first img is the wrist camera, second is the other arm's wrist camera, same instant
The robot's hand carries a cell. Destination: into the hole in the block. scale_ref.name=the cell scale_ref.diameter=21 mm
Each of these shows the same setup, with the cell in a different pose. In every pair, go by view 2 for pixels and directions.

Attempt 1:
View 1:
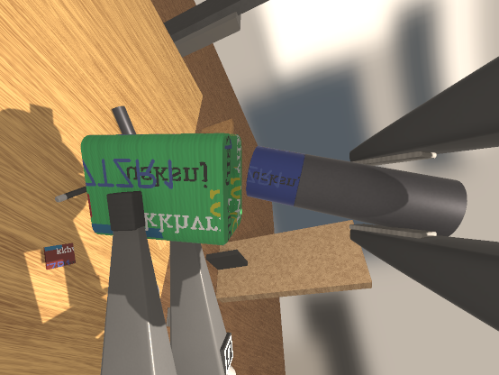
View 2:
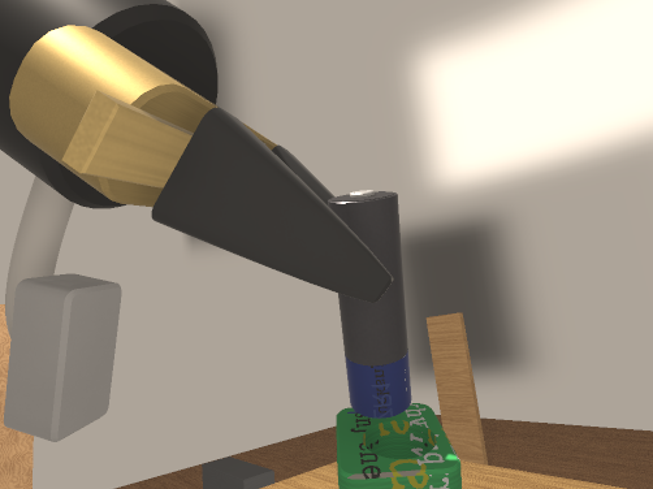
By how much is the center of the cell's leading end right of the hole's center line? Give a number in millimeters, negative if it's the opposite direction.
-5
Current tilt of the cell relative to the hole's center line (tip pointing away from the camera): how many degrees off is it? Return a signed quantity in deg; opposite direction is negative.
+10
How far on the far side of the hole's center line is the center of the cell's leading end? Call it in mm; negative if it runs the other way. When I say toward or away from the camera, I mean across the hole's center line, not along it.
+10

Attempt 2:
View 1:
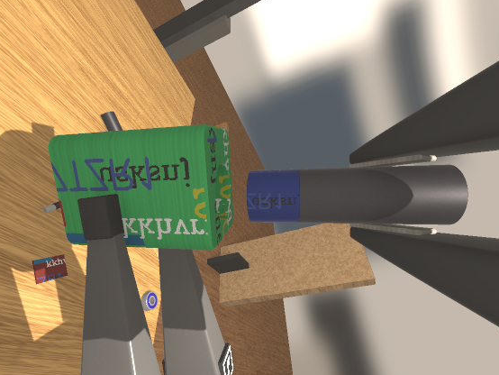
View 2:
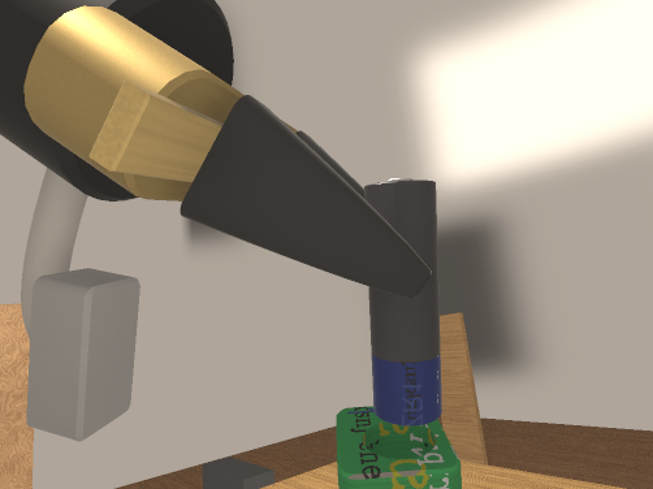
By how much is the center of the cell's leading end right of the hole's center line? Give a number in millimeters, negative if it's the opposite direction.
+3
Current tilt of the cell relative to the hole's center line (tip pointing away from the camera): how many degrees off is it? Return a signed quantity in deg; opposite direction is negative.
0
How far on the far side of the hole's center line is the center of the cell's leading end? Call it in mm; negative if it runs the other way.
-2

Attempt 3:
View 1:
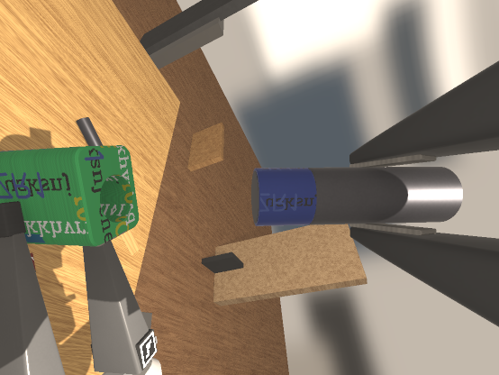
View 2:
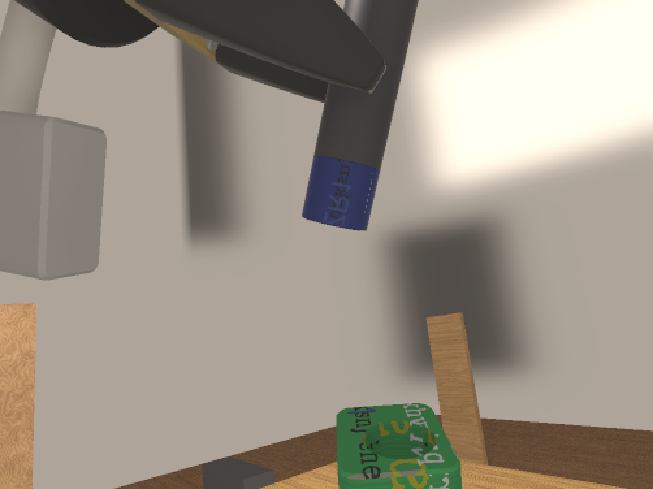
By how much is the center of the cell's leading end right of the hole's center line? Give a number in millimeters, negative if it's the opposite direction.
-17
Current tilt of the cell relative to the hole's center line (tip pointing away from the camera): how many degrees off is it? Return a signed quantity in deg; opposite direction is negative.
+2
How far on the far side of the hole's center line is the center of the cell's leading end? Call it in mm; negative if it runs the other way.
+3

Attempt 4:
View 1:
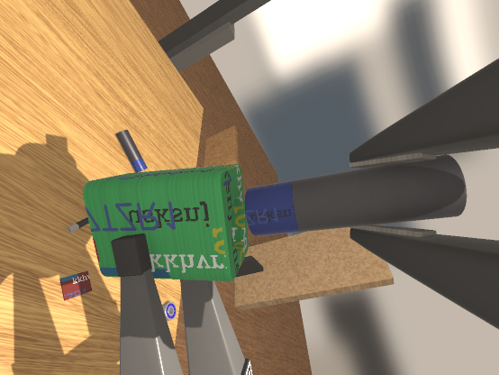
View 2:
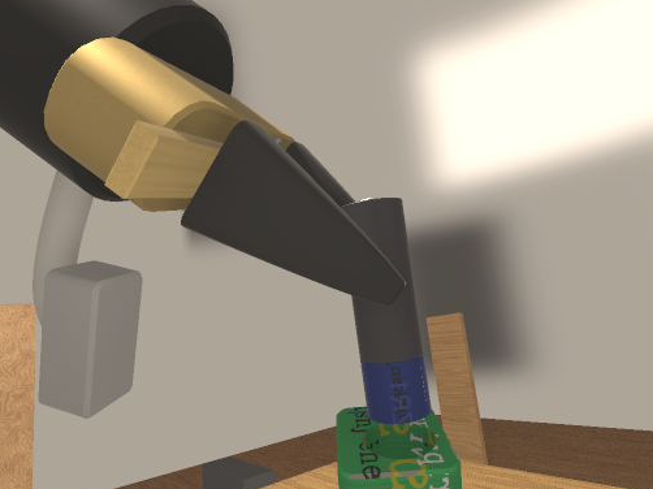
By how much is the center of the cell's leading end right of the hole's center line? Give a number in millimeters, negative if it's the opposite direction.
+1
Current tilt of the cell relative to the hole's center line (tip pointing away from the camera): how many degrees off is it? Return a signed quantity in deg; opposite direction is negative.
-6
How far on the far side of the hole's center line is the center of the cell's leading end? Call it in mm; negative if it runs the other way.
+5

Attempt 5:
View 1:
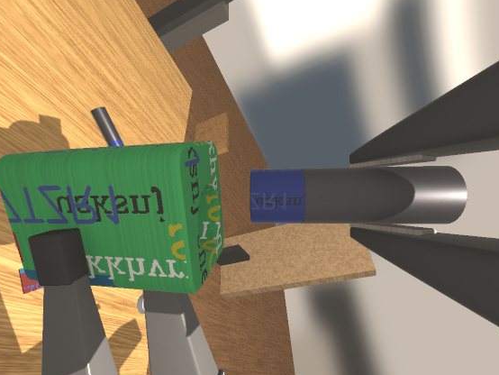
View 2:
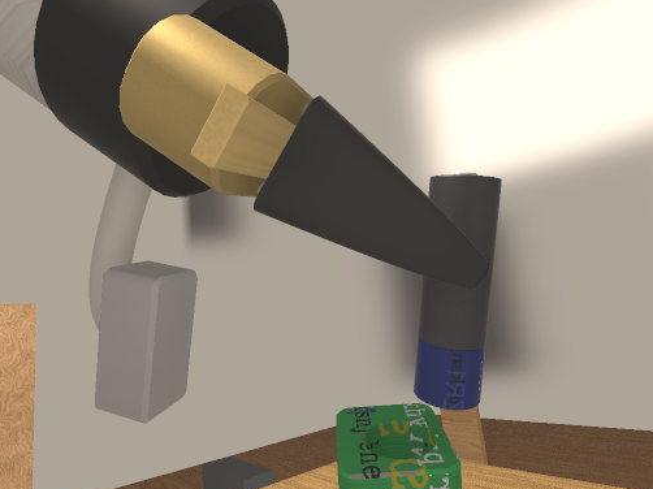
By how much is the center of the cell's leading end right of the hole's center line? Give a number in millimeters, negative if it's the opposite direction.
+16
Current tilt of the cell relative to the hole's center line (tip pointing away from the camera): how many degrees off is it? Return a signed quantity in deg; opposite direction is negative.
0
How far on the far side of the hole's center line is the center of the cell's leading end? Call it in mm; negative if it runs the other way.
+6

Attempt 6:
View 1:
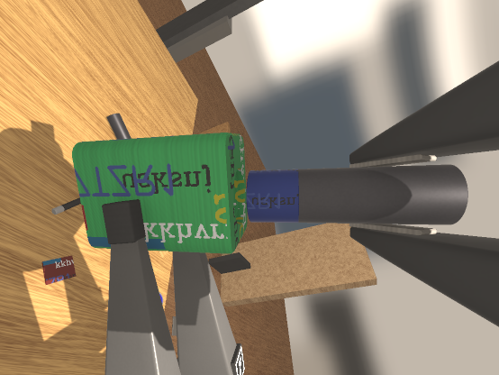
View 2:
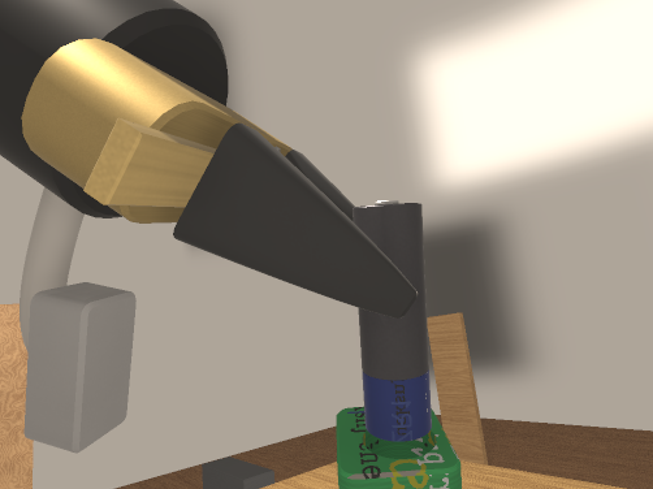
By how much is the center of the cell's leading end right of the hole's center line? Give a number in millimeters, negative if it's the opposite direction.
0
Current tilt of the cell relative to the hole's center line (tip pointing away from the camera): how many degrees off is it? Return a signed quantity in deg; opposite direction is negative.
0
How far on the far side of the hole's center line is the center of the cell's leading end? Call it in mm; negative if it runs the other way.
0
